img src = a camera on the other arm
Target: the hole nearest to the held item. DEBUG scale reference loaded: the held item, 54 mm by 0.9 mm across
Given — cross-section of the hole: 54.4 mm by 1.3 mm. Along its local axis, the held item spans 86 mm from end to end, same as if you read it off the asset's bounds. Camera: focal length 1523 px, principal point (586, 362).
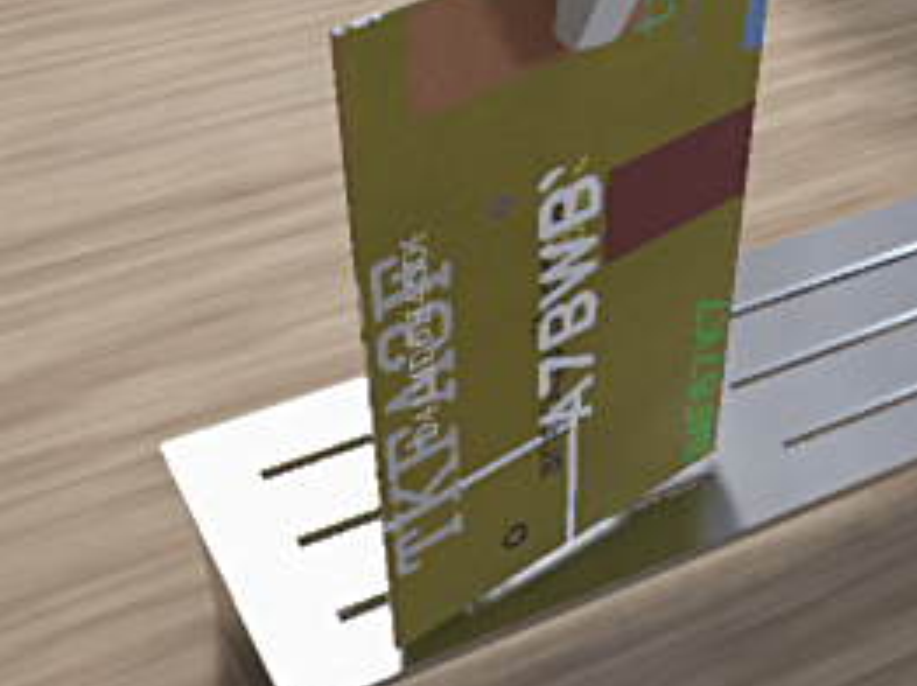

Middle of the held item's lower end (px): (564, 543)
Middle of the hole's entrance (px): (534, 540)
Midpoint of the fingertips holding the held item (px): (569, 32)
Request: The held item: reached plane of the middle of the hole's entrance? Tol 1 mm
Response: Yes
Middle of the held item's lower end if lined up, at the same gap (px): (534, 536)
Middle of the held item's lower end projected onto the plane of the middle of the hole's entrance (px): (564, 546)
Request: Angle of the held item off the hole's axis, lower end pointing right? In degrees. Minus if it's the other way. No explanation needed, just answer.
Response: 0
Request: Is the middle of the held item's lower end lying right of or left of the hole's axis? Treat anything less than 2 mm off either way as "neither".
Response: Right
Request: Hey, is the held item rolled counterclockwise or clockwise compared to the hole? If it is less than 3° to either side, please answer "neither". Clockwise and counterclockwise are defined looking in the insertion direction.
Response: Counterclockwise
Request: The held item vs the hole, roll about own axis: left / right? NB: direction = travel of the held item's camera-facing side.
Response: Right
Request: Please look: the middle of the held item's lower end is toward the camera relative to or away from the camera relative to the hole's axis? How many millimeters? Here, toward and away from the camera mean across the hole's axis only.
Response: 1 mm toward
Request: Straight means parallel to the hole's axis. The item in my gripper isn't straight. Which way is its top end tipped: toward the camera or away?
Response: Toward the camera.
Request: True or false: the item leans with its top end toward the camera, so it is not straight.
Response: True
